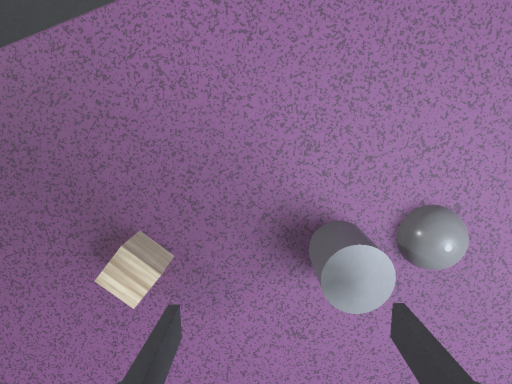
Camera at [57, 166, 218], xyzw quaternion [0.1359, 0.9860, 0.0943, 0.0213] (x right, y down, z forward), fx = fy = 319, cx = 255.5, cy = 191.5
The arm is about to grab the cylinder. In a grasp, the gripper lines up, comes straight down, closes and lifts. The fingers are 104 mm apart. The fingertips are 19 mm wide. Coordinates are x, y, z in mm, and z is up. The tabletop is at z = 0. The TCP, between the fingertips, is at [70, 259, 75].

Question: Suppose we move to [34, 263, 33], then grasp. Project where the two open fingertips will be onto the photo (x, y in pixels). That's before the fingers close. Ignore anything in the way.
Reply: [255, 273] and [423, 272]

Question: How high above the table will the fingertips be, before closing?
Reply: 33 mm

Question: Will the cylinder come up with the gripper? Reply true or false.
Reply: true
